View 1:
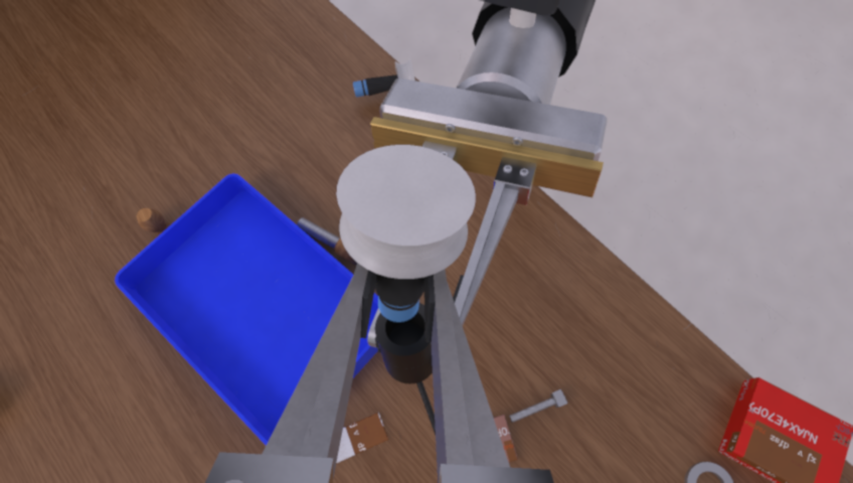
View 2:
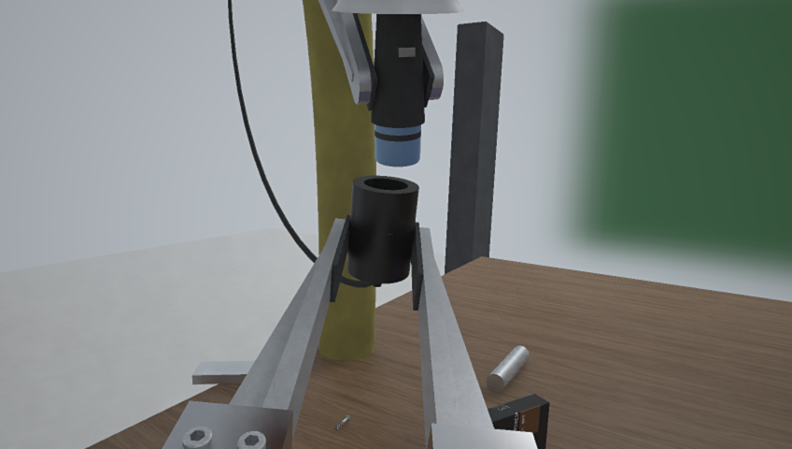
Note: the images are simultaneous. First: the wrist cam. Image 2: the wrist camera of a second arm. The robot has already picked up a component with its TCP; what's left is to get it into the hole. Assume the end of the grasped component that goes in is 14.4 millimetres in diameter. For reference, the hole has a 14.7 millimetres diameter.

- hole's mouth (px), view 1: [405, 326]
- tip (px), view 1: [398, 304]
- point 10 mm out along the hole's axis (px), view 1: [402, 314]
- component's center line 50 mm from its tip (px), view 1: [405, 210]
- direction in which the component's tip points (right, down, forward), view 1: [-0.08, 0.62, 0.78]
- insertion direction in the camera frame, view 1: [0.04, 0.55, 0.84]
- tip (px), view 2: [397, 159]
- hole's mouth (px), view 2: [386, 183]
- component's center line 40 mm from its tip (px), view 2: [398, 23]
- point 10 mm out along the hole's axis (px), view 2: [388, 154]
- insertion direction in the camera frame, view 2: [-0.09, 0.94, 0.33]
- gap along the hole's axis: 9.2 mm
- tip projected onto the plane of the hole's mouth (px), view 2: [394, 187]
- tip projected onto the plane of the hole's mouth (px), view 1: [400, 316]
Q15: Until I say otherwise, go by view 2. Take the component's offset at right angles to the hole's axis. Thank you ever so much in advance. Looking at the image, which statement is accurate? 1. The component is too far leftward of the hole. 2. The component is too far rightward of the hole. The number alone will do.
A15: 2
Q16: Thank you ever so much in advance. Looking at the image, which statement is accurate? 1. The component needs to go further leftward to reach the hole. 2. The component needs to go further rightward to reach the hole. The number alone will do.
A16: 1
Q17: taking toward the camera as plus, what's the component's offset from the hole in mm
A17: +3.5 mm
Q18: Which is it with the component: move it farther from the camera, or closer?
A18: Move it farther from the camera, 3.5 mm.
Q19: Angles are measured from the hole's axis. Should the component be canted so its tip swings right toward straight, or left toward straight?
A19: Left
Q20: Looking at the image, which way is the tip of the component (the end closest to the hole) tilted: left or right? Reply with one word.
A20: right
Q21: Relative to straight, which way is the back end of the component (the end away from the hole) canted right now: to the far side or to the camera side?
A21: Camera side
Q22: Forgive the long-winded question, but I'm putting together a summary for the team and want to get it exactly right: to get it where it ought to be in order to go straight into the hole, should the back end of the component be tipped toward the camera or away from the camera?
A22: Away
